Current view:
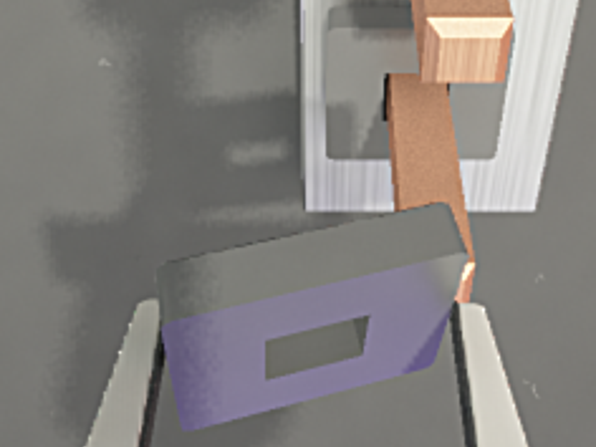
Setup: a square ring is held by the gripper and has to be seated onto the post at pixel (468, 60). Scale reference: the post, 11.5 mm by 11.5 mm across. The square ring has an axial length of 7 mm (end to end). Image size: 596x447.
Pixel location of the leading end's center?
[304, 295]
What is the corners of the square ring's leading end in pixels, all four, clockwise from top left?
[153, 263], [451, 198], [418, 319], [176, 380]
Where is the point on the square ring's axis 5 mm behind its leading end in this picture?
[312, 332]
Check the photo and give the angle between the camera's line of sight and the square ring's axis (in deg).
68
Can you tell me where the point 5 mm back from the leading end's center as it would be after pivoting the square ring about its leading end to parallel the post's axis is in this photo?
[303, 330]
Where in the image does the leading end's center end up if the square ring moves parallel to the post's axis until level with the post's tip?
[307, 211]
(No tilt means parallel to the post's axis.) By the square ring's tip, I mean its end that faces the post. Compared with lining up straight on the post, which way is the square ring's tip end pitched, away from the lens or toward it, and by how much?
Toward the lens, 12°
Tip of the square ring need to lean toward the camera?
No
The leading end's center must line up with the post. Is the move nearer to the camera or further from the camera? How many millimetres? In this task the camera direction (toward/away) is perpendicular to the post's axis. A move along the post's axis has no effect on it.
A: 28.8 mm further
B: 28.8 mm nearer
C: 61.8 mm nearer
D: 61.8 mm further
B
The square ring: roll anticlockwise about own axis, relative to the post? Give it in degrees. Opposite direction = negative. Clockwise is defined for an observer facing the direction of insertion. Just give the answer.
-1
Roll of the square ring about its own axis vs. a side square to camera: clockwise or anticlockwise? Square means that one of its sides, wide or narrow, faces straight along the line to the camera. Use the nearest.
clockwise
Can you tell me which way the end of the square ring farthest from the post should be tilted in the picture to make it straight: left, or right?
Left
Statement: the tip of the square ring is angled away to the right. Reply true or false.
false
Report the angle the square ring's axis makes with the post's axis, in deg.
18
